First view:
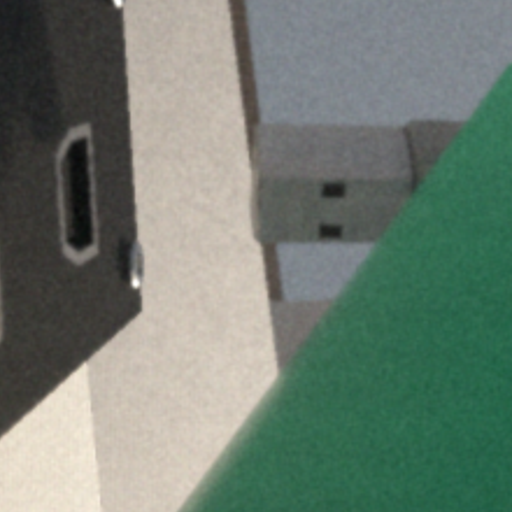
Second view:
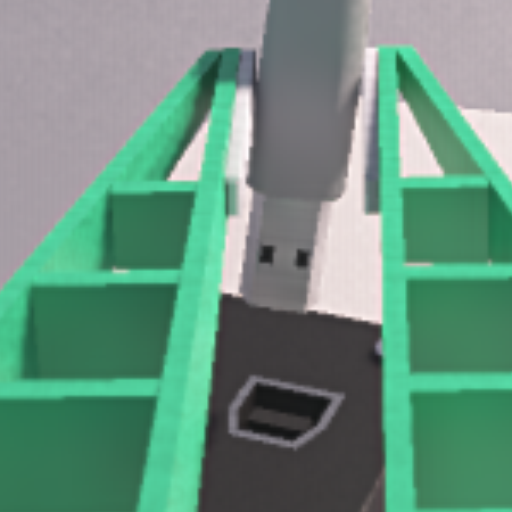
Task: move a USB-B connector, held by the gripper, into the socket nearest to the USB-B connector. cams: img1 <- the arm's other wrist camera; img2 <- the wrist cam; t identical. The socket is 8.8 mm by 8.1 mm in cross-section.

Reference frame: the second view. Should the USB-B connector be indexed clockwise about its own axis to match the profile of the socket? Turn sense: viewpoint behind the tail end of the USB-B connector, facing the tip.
Yes
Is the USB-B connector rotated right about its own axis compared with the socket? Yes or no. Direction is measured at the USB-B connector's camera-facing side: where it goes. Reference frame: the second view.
Yes
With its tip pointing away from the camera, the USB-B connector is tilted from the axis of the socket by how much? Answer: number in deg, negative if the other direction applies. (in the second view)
-10
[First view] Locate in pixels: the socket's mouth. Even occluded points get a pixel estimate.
(76, 196)
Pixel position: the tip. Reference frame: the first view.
(254, 189)
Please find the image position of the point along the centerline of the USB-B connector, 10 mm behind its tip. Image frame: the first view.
(381, 190)
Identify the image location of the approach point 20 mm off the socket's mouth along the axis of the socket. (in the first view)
(334, 186)
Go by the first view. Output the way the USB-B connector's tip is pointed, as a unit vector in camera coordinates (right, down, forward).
[-0.97, -0.01, -0.25]
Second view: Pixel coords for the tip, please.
(278, 296)
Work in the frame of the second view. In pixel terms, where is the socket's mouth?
(280, 412)
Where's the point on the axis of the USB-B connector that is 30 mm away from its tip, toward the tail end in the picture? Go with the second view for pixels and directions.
(318, 9)
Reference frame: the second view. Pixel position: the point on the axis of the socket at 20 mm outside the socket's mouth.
(277, 242)
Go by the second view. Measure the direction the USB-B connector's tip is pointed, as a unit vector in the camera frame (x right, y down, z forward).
[-0.14, 0.98, 0.13]
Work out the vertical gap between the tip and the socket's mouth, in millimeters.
13.7 mm
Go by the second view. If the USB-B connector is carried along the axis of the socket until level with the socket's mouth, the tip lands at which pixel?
(280, 412)
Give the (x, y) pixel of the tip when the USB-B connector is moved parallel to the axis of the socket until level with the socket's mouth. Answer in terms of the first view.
(77, 196)
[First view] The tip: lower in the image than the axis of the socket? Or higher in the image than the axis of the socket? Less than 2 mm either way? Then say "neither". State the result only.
neither
